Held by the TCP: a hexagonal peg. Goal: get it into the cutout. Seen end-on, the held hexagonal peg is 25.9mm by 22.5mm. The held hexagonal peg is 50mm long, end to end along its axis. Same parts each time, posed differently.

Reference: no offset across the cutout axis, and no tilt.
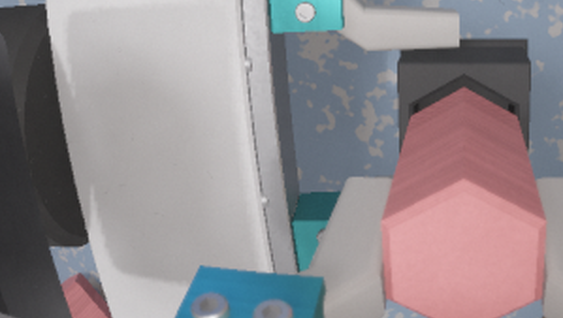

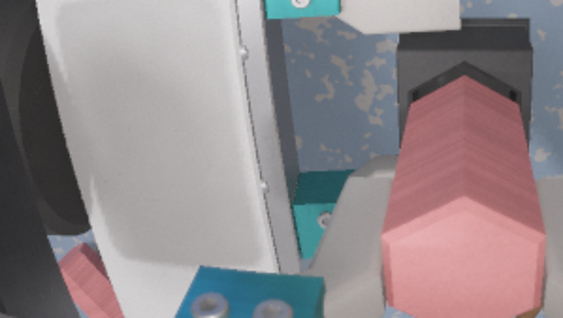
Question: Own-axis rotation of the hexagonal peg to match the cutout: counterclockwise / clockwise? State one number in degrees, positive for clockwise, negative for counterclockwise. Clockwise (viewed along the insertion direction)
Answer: 0
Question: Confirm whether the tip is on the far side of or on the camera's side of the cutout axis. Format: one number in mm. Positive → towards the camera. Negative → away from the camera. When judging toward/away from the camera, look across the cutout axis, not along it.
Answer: 0.1
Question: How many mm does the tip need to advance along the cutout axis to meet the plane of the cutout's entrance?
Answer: 4.4 mm

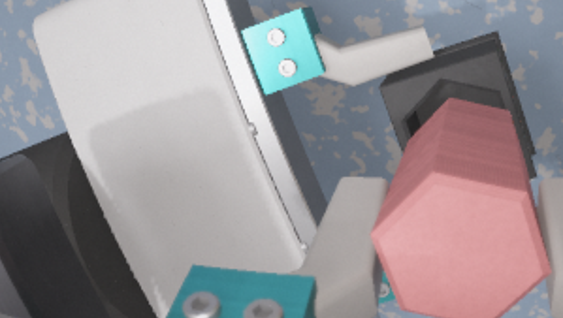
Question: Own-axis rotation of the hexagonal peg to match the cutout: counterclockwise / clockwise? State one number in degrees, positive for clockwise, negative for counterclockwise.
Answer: -1
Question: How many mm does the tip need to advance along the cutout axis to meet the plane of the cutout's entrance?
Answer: 13.4 mm

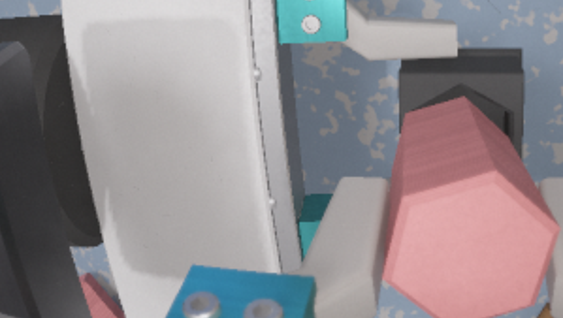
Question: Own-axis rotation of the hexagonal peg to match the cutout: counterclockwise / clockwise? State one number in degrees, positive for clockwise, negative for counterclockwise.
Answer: -14
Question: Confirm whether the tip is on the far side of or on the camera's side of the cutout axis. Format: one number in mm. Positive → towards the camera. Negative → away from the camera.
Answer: 1.9
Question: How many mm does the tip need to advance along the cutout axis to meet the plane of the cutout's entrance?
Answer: 12.5 mm
